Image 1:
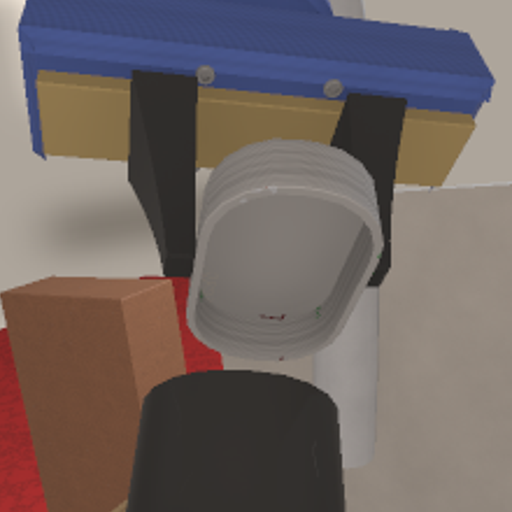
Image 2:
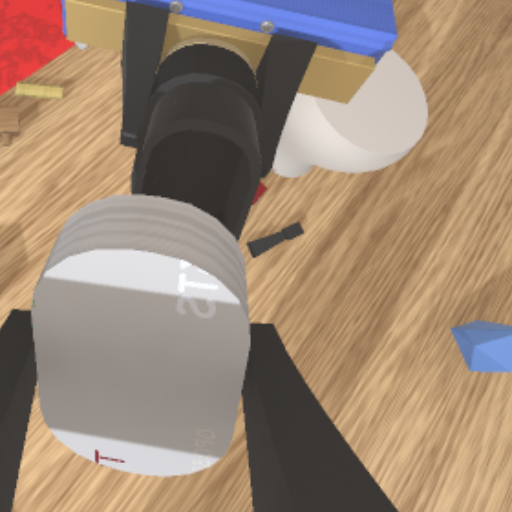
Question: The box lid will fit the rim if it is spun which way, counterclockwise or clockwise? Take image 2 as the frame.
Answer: clockwise
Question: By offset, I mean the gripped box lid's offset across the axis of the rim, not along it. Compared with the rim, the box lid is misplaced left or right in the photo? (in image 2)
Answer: Left
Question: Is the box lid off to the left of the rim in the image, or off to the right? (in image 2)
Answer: It's off to the left.
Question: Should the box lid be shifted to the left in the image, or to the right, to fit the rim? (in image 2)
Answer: It should be shifted to the right.
